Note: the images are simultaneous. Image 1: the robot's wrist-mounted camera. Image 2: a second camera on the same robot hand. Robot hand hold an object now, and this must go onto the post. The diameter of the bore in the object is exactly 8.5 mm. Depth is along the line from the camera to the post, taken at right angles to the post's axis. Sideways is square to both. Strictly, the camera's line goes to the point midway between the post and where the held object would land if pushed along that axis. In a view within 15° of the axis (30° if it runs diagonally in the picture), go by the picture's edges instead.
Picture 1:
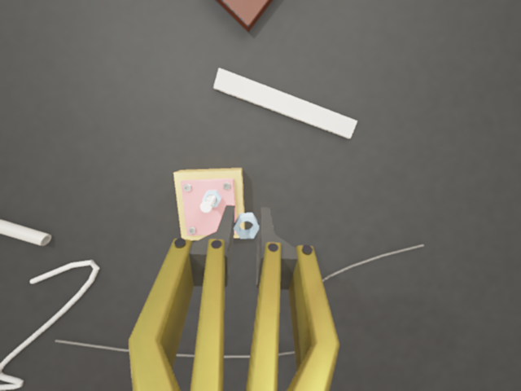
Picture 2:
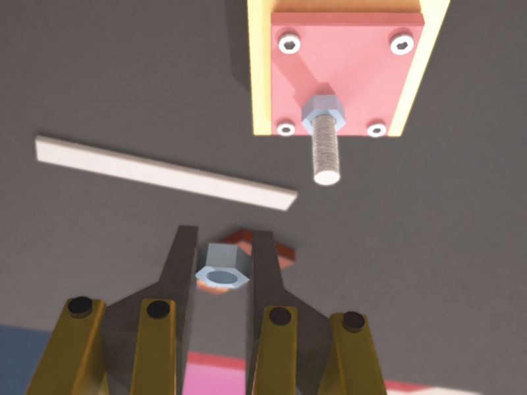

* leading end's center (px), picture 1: [246, 223]
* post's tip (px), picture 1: [205, 207]
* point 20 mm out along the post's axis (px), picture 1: [198, 216]
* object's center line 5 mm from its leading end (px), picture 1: [246, 226]
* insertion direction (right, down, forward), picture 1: [-0.06, -0.21, 0.98]
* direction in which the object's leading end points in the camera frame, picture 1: [-0.11, -0.24, 0.96]
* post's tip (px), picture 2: [326, 178]
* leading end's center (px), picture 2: [225, 254]
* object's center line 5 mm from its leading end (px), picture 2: [222, 271]
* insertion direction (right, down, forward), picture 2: [0.02, -0.85, 0.53]
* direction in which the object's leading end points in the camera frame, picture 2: [0.08, -0.83, 0.55]
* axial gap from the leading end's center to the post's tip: 27.4 mm
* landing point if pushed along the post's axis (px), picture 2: [231, 171]
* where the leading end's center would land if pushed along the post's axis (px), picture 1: [247, 209]

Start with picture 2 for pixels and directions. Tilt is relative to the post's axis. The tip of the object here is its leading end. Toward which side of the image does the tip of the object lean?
Right

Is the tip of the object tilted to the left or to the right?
The tip is tilted to the right.

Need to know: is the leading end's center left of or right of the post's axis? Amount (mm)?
29.1 mm left

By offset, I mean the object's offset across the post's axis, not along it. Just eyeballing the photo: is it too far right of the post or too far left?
It's too far left.

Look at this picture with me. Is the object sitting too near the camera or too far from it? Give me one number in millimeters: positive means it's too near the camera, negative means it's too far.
+3.4 mm
